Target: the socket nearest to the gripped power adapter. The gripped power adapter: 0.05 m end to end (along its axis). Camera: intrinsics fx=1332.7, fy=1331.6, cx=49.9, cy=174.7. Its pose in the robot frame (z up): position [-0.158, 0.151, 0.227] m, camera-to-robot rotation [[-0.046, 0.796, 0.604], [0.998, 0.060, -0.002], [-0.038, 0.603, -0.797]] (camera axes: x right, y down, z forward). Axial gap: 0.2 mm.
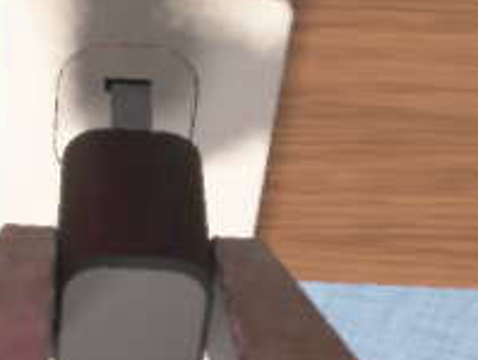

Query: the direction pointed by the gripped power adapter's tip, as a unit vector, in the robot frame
[0.01, 0.00, -1.00]
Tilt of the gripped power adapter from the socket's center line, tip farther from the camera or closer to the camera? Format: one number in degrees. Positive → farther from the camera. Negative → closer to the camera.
0
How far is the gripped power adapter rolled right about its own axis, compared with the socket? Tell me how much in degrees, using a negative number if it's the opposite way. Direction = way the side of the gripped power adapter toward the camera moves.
0
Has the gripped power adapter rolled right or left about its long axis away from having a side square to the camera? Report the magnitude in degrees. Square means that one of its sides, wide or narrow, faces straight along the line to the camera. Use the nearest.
right, 5 deg
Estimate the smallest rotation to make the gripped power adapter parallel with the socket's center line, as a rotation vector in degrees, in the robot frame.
[0, 0, 0]
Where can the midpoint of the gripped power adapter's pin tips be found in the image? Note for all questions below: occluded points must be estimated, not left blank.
[127, 119]
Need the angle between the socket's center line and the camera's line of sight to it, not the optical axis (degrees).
35 deg
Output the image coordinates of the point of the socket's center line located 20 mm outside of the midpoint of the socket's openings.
[125, 193]
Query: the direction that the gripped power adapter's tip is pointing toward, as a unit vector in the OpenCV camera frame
[0.04, -0.60, 0.80]
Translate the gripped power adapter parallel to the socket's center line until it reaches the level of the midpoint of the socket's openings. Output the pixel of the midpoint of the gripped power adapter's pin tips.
[127, 119]
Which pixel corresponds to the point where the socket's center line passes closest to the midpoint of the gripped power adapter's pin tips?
[124, 119]
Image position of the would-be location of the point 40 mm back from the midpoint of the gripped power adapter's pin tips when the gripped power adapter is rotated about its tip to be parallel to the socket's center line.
[129, 283]
